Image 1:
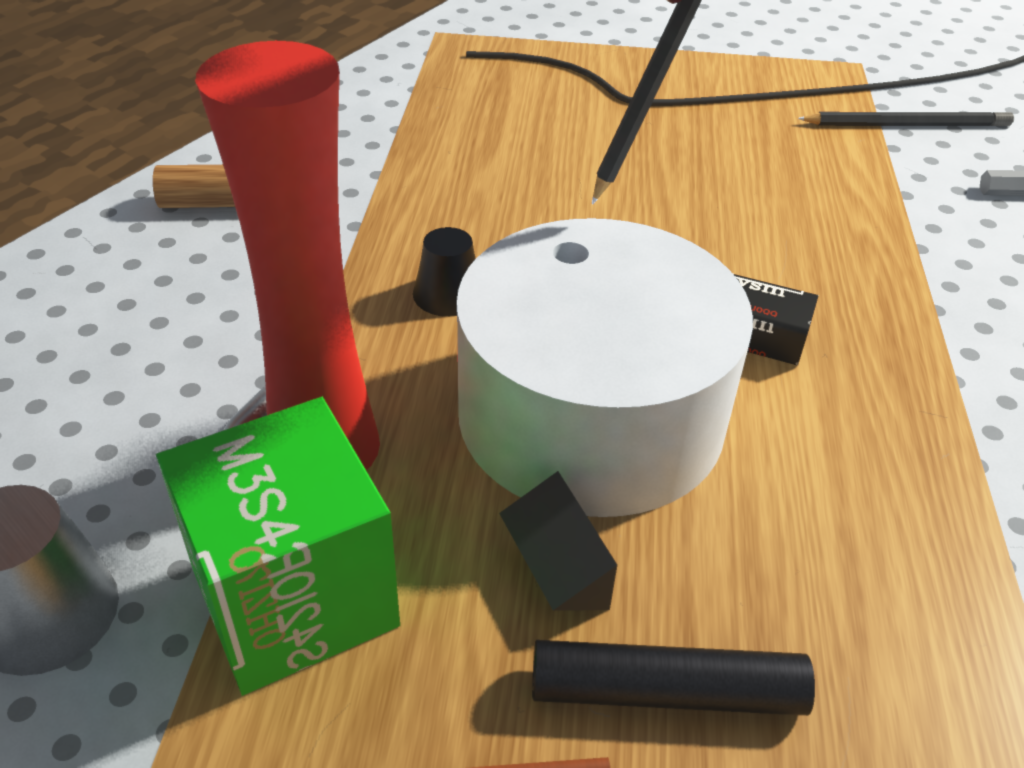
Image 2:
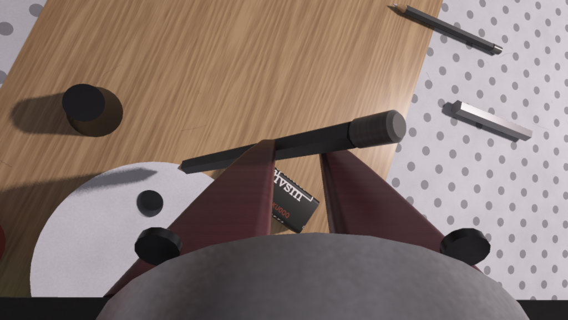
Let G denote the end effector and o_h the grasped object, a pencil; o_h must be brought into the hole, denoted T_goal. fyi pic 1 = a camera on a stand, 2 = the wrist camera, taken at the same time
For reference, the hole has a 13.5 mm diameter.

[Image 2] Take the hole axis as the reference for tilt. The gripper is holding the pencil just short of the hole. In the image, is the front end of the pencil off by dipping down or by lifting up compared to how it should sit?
down
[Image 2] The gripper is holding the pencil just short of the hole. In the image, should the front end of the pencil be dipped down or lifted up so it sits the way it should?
up
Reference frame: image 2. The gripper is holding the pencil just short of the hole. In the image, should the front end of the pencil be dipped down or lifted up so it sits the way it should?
up
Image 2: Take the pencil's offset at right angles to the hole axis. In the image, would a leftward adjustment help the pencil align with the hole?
Yes
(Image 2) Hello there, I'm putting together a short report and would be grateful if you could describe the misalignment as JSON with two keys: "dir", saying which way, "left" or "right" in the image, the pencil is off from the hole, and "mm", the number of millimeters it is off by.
{"dir": "right", "mm": 13.4}
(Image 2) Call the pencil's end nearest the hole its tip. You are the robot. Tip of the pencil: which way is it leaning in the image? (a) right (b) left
b
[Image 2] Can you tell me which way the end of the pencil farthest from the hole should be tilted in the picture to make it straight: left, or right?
Left
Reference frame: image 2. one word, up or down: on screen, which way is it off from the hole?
up
